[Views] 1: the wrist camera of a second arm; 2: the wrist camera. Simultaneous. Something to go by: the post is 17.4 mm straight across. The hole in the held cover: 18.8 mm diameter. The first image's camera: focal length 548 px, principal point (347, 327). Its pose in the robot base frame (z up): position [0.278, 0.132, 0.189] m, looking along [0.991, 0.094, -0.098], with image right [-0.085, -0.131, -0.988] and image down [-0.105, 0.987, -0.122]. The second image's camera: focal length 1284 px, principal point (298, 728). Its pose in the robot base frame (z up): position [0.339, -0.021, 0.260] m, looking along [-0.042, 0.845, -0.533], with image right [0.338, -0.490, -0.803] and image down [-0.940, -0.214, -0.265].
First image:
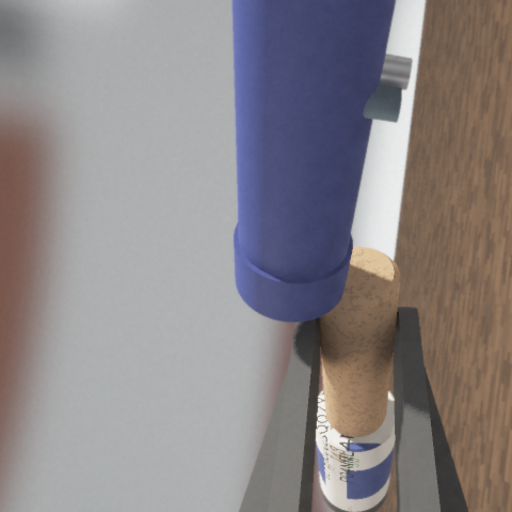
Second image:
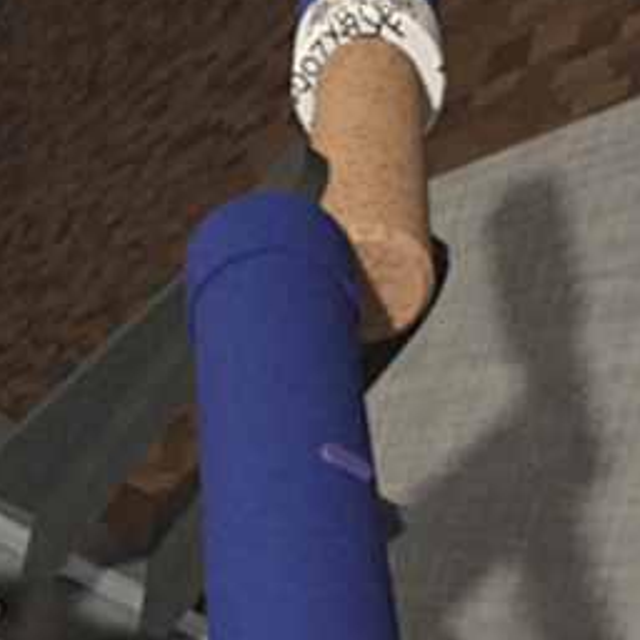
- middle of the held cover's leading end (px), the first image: (290, 279)
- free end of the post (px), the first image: (358, 271)
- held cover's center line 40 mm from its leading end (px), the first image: (306, 88)
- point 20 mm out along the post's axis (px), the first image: (359, 191)
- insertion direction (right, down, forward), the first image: [0.00, 0.61, 0.79]
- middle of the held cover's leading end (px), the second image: (268, 265)
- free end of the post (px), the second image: (368, 290)
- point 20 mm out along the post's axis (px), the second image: (368, 381)
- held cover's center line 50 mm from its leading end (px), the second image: (295, 556)
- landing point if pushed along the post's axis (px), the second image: (268, 258)
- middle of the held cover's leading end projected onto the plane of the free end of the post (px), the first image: (291, 285)

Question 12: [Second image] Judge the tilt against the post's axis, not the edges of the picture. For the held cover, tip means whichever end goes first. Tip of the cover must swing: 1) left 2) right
2

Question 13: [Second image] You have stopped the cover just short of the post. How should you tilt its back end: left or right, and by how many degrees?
Left, 6°

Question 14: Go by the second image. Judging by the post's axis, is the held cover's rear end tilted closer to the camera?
no

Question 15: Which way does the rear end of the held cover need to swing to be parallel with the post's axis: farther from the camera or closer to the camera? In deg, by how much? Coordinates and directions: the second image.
closer, 5 degrees

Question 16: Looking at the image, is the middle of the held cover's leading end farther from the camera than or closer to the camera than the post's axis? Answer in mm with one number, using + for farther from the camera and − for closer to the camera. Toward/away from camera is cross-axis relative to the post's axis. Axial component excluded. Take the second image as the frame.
-4

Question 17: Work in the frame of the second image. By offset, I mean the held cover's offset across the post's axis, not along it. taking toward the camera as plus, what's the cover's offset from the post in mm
+4 mm
